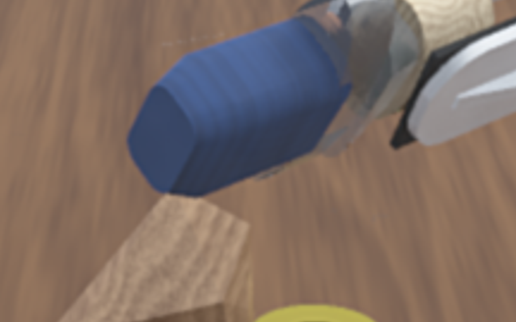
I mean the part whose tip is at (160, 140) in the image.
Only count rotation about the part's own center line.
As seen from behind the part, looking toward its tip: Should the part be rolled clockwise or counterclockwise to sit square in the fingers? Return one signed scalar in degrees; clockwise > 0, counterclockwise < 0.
8.1
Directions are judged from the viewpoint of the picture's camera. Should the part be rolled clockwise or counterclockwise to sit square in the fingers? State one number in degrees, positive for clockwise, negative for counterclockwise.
-8.1
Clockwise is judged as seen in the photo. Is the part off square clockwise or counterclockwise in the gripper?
Clockwise
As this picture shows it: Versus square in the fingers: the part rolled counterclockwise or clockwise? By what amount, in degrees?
Clockwise, 8.1°
